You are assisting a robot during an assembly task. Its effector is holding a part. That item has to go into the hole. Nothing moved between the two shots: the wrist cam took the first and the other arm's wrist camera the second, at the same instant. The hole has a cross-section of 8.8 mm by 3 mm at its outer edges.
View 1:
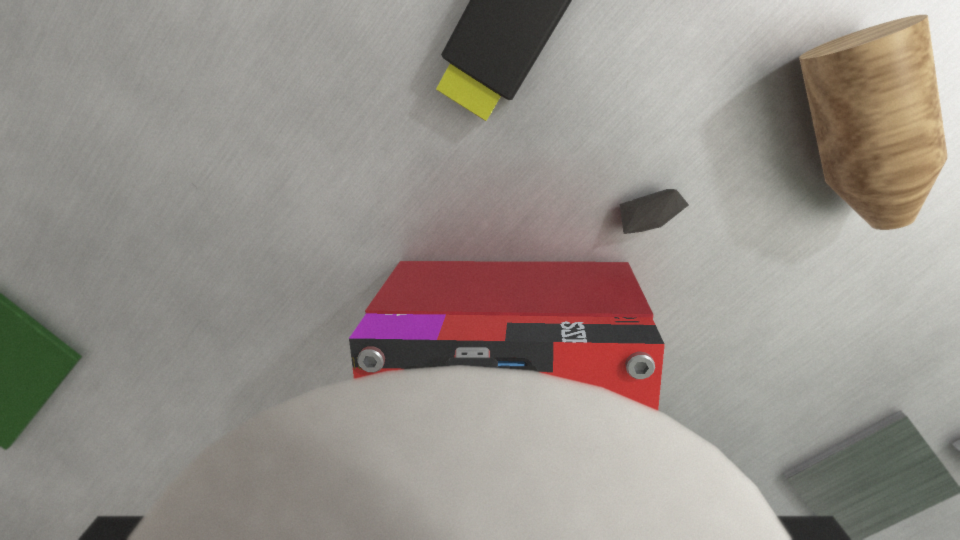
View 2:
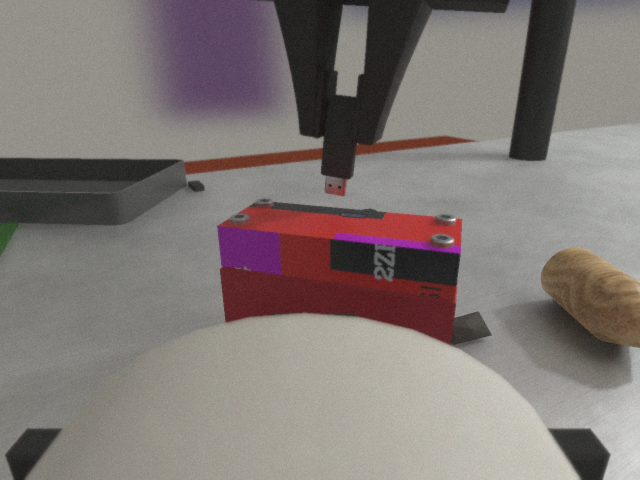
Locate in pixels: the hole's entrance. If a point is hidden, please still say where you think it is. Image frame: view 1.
[510, 366]
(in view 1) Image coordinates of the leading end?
[472, 351]
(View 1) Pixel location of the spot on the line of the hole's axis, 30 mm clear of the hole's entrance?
[504, 443]
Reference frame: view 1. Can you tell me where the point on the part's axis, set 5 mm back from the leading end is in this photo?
[472, 362]
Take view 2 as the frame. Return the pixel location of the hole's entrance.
[353, 215]
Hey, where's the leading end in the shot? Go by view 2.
[335, 194]
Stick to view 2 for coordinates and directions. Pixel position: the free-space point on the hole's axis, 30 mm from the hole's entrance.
[355, 128]
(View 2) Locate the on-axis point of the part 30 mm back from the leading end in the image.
[343, 110]
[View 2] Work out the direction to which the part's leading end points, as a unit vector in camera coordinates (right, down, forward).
[-0.08, 0.91, 0.40]
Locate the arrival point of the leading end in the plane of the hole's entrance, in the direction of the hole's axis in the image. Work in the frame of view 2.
[334, 207]
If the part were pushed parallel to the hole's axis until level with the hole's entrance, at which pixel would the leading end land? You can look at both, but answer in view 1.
[474, 341]
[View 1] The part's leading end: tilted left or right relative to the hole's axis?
left
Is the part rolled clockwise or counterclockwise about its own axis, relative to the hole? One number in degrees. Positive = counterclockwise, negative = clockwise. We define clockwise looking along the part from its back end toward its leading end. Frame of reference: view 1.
-1.6
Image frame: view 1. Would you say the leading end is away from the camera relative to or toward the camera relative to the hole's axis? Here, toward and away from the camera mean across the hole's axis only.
toward
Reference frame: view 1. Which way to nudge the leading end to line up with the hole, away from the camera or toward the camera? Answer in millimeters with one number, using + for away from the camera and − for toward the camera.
+5
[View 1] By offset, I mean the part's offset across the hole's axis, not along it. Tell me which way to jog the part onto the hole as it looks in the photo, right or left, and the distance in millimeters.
Right, 10 millimeters
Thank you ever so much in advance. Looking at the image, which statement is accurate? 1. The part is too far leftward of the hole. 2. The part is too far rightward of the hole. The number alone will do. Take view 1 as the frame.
1
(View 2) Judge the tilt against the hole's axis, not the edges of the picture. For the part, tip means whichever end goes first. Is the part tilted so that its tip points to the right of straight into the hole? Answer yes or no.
no
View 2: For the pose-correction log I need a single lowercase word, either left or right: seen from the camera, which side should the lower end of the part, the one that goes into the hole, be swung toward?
right
